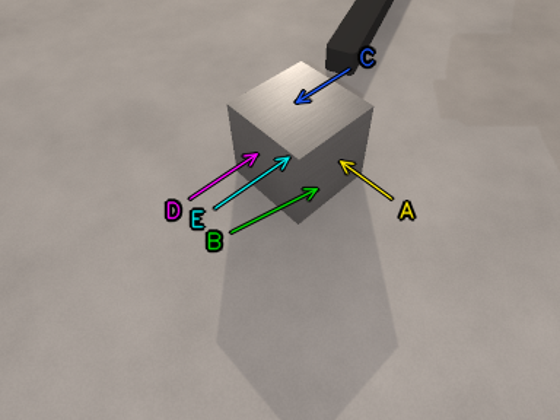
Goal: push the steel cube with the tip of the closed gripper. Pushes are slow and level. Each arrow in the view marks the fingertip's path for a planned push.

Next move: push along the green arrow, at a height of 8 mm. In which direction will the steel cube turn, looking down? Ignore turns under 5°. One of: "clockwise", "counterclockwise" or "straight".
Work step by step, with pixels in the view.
The push goes from (231, 232) to (316, 189).
In the view, it goes mostly right.
The center of mass is at (299, 141). Projected to the push's height, it's at (299, 161).
The push's line passes below the center of mass.
Pushing right, below the center of mass, turns it counterclockwise.
Answer: counterclockwise
